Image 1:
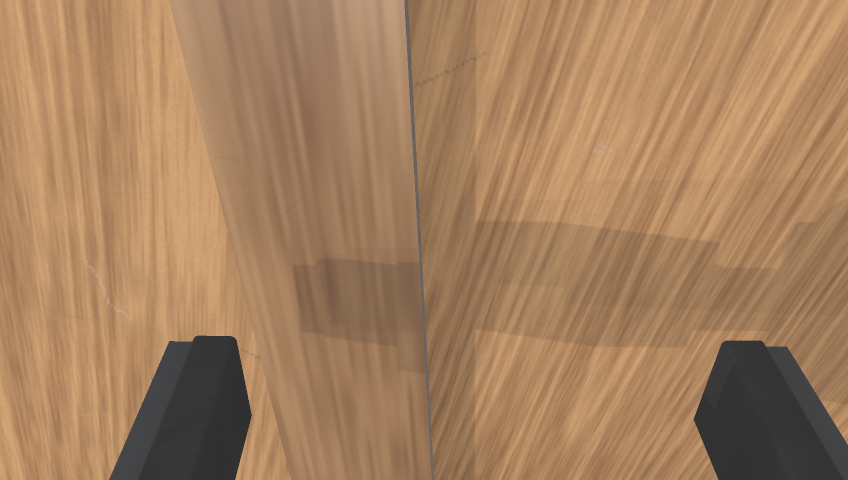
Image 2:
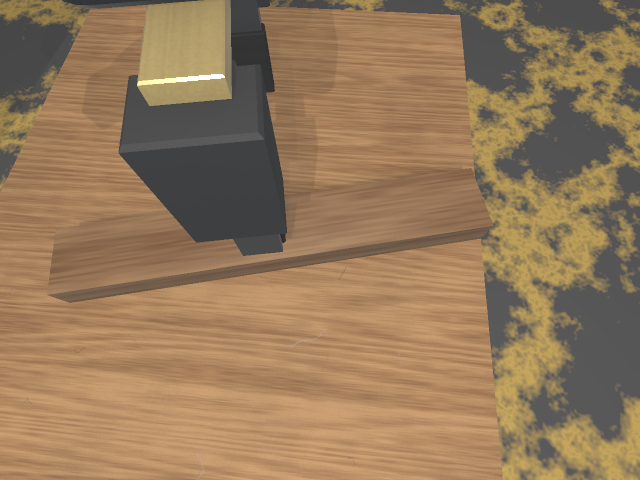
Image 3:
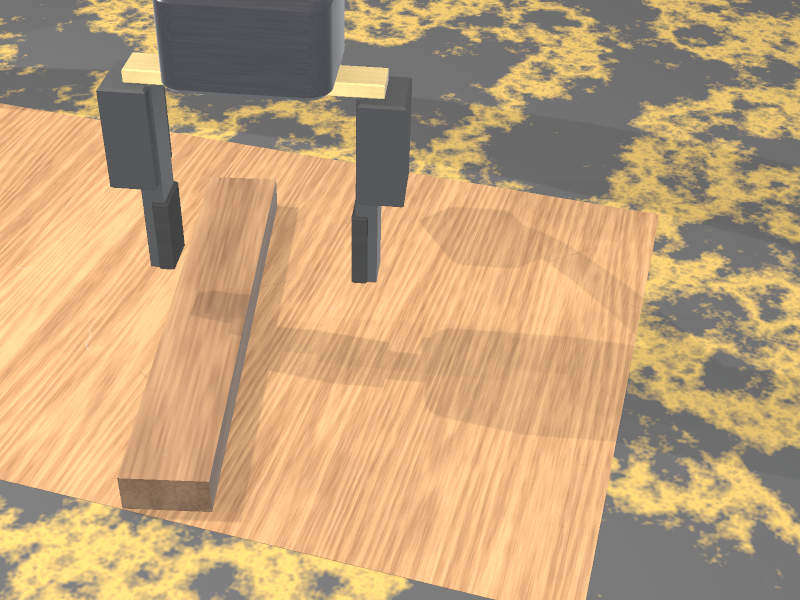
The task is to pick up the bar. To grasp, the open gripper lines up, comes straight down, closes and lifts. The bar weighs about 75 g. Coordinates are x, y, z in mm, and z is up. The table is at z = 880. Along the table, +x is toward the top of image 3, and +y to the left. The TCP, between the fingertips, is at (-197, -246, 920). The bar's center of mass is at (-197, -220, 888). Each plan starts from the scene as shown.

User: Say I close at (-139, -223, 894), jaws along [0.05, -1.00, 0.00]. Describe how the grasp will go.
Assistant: It's held firmly, and lifts cleanly.

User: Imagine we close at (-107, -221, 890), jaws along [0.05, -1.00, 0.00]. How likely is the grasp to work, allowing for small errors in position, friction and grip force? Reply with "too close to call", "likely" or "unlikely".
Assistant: likely

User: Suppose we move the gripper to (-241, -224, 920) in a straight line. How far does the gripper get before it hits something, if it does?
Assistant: All the way

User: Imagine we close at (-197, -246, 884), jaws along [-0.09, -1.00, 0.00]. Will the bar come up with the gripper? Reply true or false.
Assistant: false

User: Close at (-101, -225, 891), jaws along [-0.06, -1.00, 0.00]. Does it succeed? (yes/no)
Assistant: yes

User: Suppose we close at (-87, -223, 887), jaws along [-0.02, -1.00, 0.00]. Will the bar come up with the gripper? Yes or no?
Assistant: Yes

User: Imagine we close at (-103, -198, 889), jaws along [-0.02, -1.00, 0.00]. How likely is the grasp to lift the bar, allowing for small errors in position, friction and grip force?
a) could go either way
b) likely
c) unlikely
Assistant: c

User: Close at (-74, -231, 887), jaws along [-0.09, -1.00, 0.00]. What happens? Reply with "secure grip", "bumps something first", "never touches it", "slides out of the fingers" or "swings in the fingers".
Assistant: never touches it

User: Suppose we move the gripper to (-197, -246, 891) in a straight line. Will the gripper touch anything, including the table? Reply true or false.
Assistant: true

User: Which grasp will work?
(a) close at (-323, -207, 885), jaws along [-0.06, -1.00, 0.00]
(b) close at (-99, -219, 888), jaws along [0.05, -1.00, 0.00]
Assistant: (b)
